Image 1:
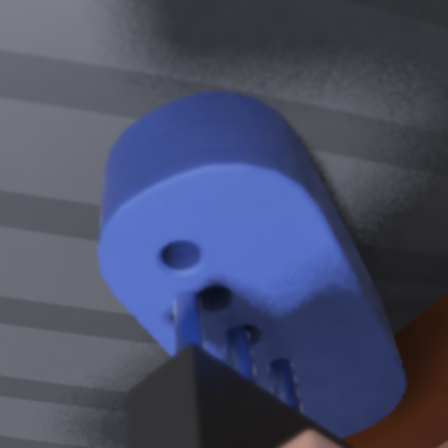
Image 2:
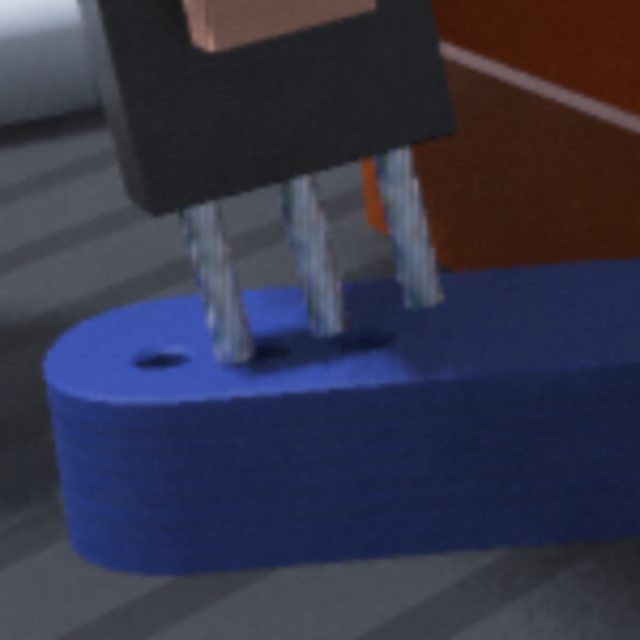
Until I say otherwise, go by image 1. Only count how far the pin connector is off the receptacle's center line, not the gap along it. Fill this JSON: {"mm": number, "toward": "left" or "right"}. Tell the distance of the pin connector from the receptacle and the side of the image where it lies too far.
{"mm": 2.0, "toward": "right"}
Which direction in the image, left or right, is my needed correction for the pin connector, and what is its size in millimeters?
Left, 2.0 mm
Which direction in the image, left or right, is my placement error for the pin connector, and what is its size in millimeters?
Right, 2.0 mm
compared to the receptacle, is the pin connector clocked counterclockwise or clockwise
counterclockwise
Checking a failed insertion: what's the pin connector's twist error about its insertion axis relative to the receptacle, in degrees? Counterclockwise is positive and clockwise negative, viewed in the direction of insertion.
17°
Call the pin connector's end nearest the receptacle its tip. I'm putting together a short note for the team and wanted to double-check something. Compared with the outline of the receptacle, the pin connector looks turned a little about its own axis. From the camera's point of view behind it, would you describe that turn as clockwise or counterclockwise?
Counterclockwise
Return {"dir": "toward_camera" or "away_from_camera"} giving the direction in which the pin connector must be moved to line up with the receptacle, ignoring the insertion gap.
{"dir": "toward_camera"}
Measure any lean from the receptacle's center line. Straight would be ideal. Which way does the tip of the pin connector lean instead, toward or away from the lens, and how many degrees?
Away from the lens, 8°
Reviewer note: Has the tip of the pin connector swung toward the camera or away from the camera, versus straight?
The tip has swung 8° away from the camera.
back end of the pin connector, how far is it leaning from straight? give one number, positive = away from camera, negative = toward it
-8°
